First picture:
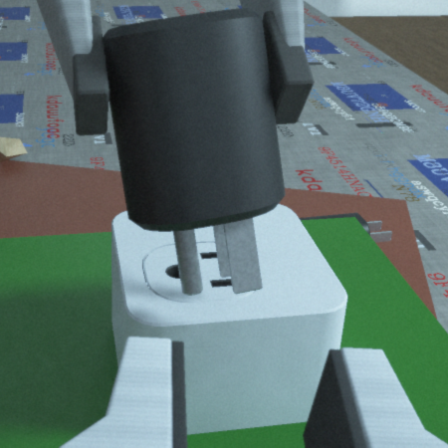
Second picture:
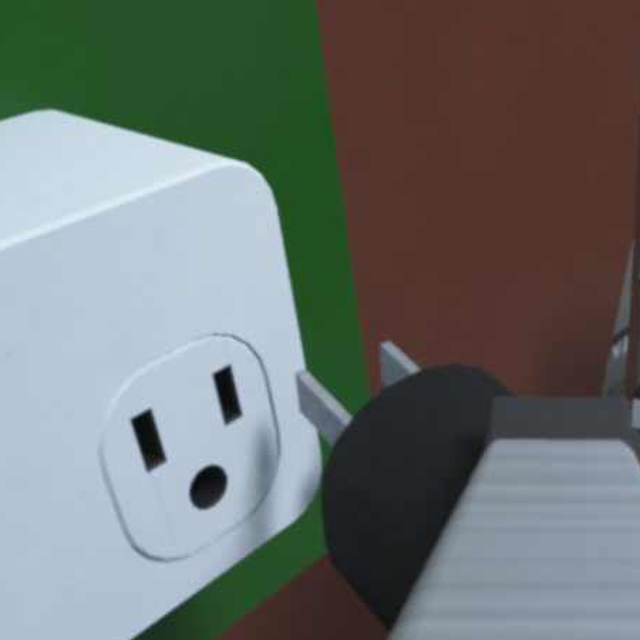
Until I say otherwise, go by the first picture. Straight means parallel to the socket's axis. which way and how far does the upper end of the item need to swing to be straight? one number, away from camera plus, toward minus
-16°

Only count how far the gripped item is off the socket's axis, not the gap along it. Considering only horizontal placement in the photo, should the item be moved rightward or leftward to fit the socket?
It should be moved leftward.

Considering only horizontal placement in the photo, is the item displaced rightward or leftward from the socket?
It's displaced rightward.

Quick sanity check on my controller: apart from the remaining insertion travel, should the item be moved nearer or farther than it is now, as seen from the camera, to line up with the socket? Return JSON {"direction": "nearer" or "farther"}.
{"direction": "farther"}

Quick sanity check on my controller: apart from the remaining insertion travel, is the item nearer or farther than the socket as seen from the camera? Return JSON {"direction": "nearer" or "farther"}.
{"direction": "nearer"}

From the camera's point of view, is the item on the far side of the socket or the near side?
The near side

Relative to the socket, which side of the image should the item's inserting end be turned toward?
Left
